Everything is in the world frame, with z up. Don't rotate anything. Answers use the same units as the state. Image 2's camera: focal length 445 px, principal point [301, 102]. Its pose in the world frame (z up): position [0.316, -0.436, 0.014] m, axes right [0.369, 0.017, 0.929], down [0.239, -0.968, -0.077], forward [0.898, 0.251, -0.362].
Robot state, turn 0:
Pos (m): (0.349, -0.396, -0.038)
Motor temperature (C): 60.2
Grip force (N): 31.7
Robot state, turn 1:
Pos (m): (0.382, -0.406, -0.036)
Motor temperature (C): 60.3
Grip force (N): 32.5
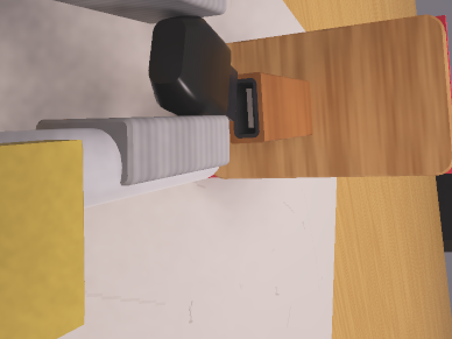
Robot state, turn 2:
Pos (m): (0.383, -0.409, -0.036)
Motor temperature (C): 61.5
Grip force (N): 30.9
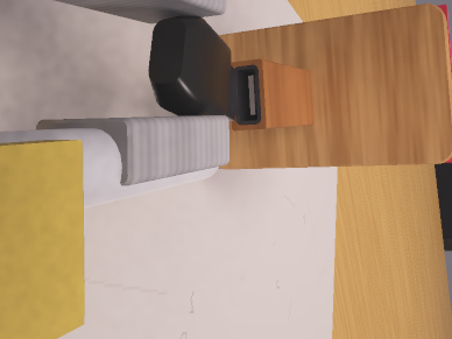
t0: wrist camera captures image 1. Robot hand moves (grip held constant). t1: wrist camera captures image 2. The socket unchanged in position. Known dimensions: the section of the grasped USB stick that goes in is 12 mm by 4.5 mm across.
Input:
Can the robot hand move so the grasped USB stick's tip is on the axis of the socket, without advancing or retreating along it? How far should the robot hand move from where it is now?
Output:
(0.000, 0.000, 0.003)
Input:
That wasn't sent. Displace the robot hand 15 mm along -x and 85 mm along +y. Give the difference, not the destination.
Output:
(-0.015, 0.085, 0.000)
